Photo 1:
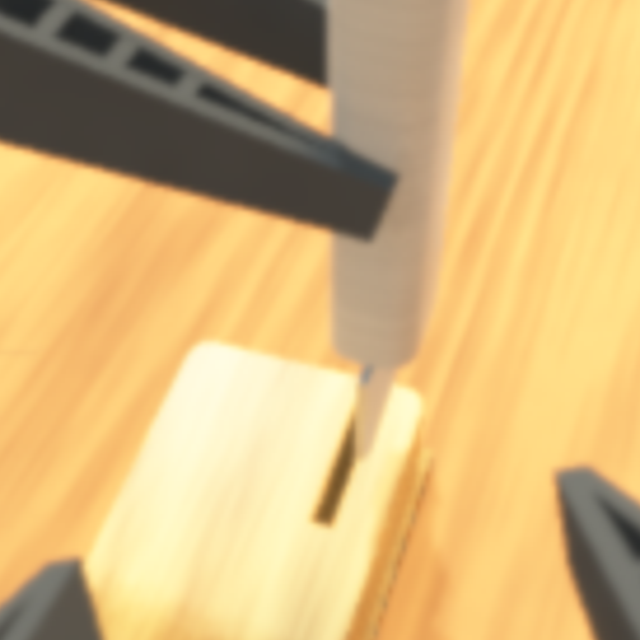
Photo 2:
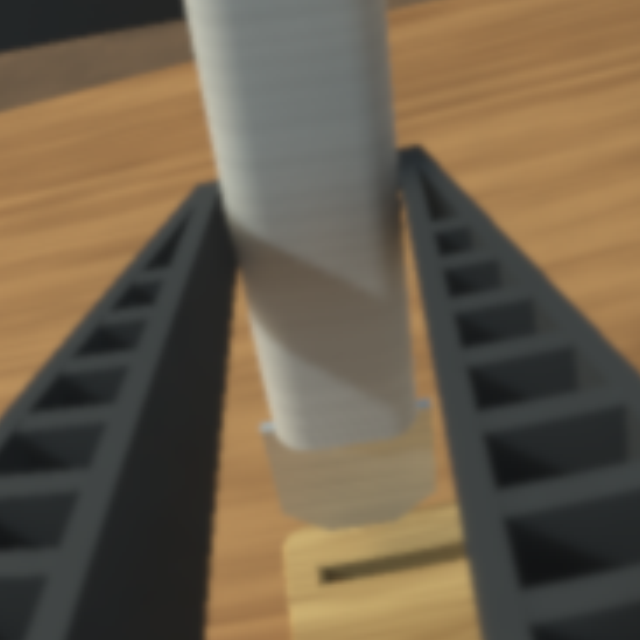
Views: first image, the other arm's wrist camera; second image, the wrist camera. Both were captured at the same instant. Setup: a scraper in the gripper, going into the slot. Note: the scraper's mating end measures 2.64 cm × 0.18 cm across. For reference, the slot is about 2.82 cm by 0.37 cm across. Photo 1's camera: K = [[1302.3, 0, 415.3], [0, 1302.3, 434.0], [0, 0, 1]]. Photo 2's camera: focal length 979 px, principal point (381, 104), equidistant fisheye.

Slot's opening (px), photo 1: (344, 462)
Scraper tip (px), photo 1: (378, 426)
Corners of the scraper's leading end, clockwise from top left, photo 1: (384, 400), (389, 401), (371, 452), (366, 451)
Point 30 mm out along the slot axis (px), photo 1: (344, 359)
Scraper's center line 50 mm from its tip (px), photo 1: (388, 243)
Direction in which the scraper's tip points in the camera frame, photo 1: [-0.06, 0.55, 0.83]
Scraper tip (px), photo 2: (363, 524)
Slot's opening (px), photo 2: (399, 560)
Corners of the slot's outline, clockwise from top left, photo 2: (320, 565), (475, 536), (479, 553), (322, 582)
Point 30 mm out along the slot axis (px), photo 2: (380, 466)
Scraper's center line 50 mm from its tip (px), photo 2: (332, 327)
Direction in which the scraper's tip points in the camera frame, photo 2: [0.07, 0.84, 0.53]
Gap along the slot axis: 7 mm
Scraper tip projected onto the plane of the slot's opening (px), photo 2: (367, 542)
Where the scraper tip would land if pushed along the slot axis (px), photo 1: (377, 447)
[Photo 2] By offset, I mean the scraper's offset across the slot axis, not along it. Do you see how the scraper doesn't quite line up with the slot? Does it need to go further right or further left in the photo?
It needs to go further right.
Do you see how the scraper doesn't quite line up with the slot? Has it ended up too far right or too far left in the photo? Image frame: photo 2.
It's ended up too far left.
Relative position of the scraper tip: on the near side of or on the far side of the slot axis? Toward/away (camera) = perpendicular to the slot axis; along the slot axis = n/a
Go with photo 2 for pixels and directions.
Far side
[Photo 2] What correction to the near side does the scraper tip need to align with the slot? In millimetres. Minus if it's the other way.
5
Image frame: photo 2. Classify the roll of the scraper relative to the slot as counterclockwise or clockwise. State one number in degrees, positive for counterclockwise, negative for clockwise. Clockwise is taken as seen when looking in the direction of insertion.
0
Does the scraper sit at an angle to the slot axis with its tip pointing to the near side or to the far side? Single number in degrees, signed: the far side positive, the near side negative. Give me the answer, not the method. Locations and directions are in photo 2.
-1
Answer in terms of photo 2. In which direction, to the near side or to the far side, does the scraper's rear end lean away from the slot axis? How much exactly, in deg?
Far side, 1 degree
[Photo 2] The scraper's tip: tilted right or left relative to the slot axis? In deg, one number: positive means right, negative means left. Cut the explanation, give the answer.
-3
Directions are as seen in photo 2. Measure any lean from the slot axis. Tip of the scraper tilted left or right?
Left
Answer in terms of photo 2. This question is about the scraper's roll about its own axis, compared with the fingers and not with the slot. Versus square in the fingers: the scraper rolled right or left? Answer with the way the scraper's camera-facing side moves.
Right
